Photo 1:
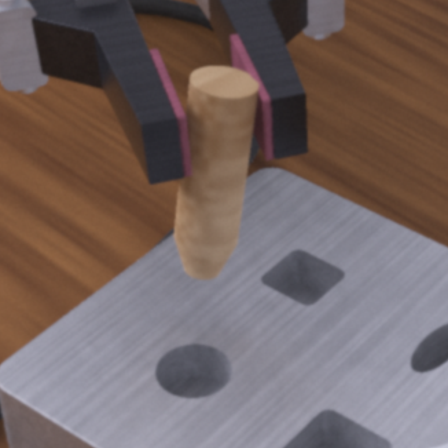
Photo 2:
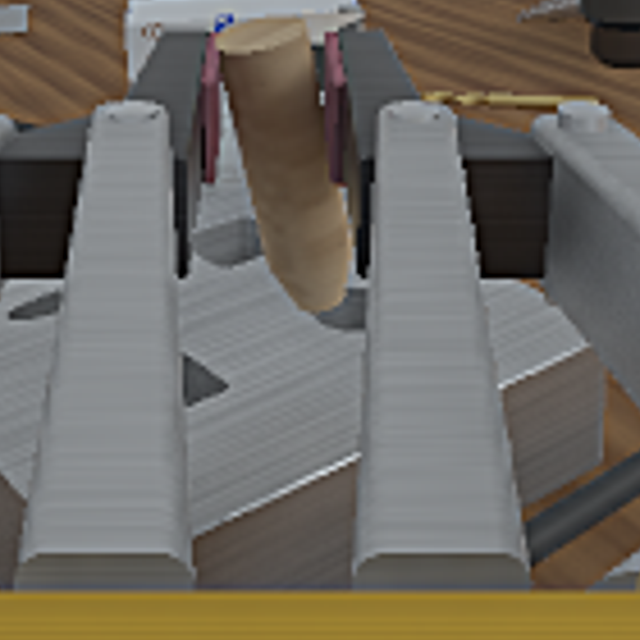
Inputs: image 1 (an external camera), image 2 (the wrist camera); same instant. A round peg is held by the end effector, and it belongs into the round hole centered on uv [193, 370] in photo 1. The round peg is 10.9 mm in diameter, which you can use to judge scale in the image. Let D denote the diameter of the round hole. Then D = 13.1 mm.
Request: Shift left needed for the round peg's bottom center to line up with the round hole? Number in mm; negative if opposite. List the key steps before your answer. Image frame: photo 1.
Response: Bottom at (202, 269), round hole at (193, 370)
Gap along the axis ≈ 9.2 mm
Pushed straight in, it lands at (204, 308)
Its miss has a component of 13.4 px right
Scale that way ≈ 5.76 px/mm
Offset = 13.4 / 5.76 = 2.3 mm
Answer: +2.3
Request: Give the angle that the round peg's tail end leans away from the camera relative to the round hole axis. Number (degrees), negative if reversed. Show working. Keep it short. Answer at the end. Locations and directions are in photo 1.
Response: If it were straight, the round peg would be seen about 49° from end-on
It's seen about 56° from end-on
Its tail end leans 56 - 49 = 7° away from the camera, so its bottom points toward the camera
Answer: +7
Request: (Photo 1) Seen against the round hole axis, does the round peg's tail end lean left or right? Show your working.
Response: Bottom at (202, 269)
30 mm back along its center line: (220, 115)
If it were straight, that would be at (195, 125)
The difference has a component of 26.0 px right
At about 6.3 px/mm, that's 26.0 / 6.3 = 4.1 mm
Its tail end leans asin(4.1 / 30) = 8° that way, so its bottom points left
Answer: right
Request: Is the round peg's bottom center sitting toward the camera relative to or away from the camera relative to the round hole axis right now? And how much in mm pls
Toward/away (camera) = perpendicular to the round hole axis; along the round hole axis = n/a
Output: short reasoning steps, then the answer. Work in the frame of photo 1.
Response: Photo 1: bottom at (202, 269), round hole at (193, 370)
Photo 2: bottom at (319, 298), round hole at (357, 308)
Let g be the gap along the axis, d the offset away from photo 1's camera, and s the offset to the right in photo 1
s ≈ 2.3 mm
In photo 1 it looks 17.4 mm out along the axis: 0.71 g + 0.71 d - 0.01 s = 17.4
In photo 2 it looks 1.4 mm out along the axis: 0.89 g - 0.45 d + 0.07 s = 1.4
Solving: g = 9.2 mm, d = 15.4 mm
Answer: away, 15.4 mm
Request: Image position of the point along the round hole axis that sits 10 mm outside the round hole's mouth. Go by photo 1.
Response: (191, 327)
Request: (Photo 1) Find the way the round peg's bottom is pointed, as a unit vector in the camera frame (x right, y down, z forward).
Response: [-0.16, 0.79, 0.59]
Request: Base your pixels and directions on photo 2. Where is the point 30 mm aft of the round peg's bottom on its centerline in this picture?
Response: (270, 80)
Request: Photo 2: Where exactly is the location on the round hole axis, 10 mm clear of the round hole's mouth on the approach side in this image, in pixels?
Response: (355, 242)
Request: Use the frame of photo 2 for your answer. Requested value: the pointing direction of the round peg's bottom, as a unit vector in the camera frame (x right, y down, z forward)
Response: [0.20, 0.91, 0.37]
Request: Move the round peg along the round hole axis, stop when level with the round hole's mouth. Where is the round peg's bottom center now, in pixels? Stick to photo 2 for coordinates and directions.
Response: (322, 363)
